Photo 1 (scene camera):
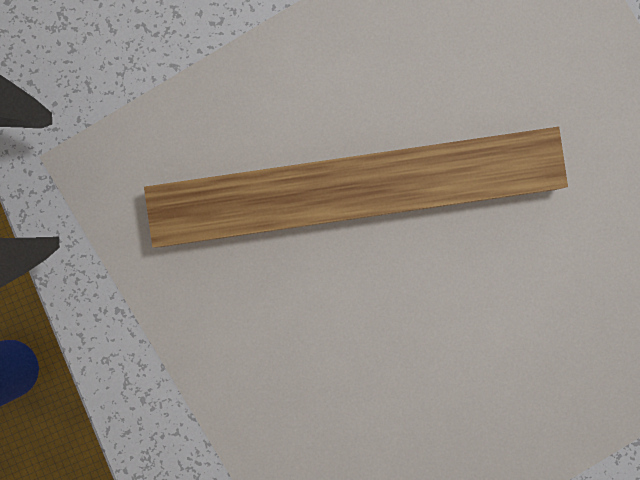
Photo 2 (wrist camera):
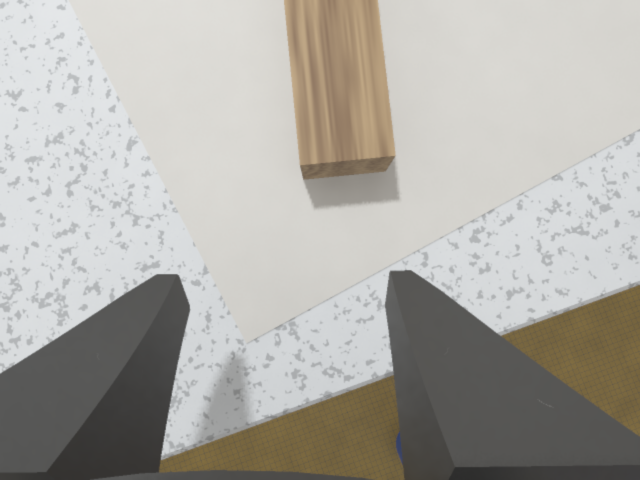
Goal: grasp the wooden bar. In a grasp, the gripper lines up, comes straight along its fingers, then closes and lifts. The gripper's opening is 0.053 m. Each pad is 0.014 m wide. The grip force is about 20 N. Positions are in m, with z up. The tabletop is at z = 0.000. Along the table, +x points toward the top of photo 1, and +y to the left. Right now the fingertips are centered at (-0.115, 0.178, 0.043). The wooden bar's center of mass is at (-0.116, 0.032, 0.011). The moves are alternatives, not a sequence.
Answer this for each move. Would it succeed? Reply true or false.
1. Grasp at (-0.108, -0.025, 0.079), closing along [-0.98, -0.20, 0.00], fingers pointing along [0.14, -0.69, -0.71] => false
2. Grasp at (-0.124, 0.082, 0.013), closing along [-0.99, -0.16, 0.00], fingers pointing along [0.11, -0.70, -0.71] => true
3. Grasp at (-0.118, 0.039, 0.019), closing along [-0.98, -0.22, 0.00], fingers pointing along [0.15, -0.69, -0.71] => true
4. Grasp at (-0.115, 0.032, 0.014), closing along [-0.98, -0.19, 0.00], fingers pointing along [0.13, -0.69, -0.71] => true
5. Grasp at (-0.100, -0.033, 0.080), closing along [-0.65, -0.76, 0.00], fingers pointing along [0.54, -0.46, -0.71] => false
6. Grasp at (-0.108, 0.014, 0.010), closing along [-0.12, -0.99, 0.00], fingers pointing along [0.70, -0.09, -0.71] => false
